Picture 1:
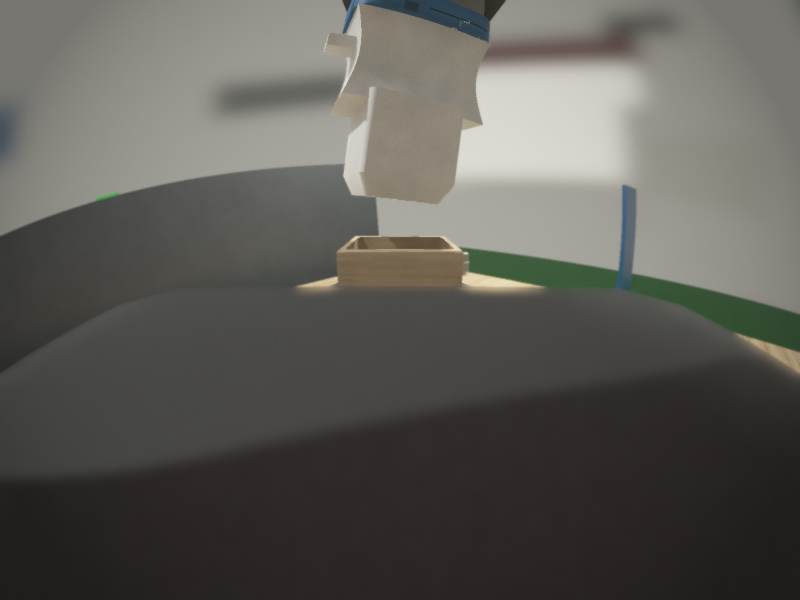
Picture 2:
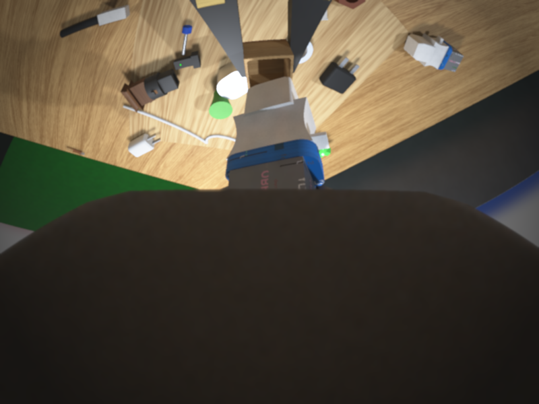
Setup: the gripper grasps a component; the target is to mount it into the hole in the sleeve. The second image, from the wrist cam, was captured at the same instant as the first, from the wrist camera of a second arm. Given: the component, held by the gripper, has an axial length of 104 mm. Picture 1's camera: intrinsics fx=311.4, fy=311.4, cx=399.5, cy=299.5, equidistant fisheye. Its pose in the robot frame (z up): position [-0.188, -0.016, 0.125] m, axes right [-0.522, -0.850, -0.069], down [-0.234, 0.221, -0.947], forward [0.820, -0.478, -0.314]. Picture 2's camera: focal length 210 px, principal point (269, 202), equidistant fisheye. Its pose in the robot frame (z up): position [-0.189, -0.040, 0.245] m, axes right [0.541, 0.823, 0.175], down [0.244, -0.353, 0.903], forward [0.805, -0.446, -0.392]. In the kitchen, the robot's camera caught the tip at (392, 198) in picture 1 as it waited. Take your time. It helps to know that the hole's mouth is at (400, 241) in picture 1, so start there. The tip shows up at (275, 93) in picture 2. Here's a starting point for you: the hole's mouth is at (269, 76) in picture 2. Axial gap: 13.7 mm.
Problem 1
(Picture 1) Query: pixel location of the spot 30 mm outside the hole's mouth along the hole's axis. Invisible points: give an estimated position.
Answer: (400, 147)
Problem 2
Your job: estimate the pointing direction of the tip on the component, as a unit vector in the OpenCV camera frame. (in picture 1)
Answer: [-0.12, 0.94, 0.31]
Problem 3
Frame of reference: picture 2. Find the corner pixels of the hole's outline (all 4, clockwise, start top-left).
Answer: (246, 61), (291, 57), (289, 90), (250, 93)
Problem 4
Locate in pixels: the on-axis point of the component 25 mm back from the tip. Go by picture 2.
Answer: (275, 117)
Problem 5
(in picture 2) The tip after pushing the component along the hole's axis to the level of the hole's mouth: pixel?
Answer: (273, 82)
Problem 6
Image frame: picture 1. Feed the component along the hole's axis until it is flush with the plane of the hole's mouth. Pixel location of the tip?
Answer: (392, 239)
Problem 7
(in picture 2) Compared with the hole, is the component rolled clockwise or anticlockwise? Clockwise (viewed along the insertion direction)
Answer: anticlockwise
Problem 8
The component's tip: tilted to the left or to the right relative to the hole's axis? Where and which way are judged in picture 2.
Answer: right
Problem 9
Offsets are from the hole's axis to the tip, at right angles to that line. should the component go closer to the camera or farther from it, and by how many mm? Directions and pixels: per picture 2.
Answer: closer to the camera, 6.7 mm
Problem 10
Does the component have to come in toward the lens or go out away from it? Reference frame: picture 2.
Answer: in
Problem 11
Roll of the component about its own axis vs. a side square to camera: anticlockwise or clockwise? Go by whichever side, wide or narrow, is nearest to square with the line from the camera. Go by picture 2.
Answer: anticlockwise
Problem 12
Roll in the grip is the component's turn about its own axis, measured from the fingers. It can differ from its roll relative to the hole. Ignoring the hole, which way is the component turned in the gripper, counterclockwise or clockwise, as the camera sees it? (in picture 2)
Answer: It's turned counterclockwise in the gripper.
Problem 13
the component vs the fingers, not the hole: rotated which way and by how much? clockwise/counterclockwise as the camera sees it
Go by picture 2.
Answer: counterclockwise, 19°
